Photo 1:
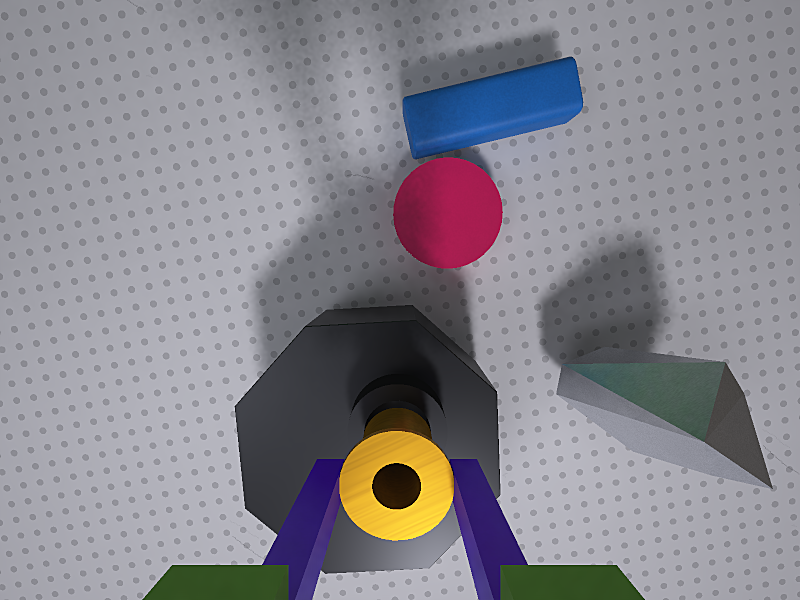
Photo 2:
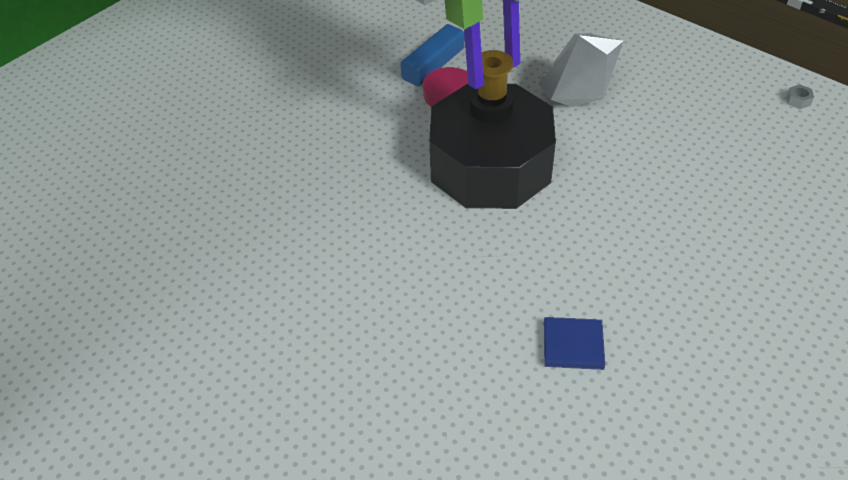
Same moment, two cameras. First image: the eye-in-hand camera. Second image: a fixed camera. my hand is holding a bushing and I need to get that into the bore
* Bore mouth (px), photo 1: [397, 433]
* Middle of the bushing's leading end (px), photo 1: [397, 441]
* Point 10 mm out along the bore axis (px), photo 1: [397, 445]
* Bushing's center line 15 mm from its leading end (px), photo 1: [397, 462]
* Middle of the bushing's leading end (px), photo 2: [492, 90]
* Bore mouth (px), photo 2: [491, 97]
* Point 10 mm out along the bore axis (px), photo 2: [492, 87]
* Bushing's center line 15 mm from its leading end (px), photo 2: [492, 75]
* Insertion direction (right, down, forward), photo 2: [0.04, 0.66, 0.75]
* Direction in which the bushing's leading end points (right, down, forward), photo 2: [0.04, 0.65, 0.76]
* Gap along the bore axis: 6.5 mm
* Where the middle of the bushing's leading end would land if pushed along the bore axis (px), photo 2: [492, 96]
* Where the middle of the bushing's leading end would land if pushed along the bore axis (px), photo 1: [397, 433]
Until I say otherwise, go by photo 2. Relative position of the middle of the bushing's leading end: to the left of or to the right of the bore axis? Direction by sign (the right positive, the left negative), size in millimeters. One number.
0.0
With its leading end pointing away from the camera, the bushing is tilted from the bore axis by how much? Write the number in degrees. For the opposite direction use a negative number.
0
